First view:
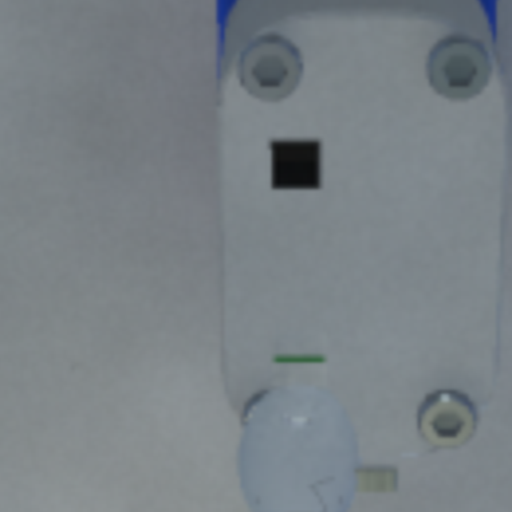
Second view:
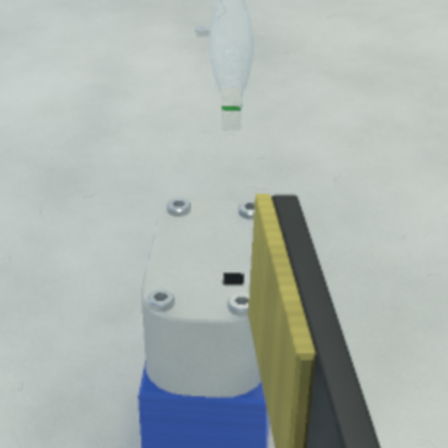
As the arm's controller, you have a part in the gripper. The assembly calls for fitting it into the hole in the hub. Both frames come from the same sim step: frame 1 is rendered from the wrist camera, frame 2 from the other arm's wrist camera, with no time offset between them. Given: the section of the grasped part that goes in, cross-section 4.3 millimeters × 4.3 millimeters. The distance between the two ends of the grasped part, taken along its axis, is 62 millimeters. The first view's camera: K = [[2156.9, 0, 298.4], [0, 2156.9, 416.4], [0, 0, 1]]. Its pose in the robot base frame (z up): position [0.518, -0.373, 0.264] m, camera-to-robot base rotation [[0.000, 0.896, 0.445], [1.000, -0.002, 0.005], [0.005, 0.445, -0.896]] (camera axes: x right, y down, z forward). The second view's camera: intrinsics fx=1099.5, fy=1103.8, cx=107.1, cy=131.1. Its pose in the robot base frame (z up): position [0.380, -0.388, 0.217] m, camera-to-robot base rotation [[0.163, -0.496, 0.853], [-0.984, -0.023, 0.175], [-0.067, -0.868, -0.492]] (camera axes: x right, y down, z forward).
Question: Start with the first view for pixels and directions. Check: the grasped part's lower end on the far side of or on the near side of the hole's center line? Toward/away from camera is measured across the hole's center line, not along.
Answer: far side
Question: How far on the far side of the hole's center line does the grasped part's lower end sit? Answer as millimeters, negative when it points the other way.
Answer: 2.8
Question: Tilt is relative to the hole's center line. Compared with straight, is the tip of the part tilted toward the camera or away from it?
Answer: The tip is tilted 2° away from the camera.
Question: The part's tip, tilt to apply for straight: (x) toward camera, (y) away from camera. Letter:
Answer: x
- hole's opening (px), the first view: (296, 164)
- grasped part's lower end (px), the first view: (298, 355)
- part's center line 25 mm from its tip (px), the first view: (298, 486)
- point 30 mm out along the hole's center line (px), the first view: (297, 278)
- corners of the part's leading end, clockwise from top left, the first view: (273, 332), (323, 332), (323, 378), (274, 378)
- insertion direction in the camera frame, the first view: [-0.01, -0.44, 0.90]
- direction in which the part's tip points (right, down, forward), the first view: [0.00, -0.42, 0.91]
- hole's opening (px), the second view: (233, 279)
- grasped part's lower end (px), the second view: (232, 126)
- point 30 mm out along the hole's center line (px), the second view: (232, 172)
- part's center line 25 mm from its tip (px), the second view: (231, 25)
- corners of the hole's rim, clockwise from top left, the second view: (224, 272), (244, 273), (243, 285), (222, 284)
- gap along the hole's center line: 40.4 mm
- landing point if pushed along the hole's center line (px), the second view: (234, 271)
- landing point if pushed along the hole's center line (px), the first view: (296, 191)
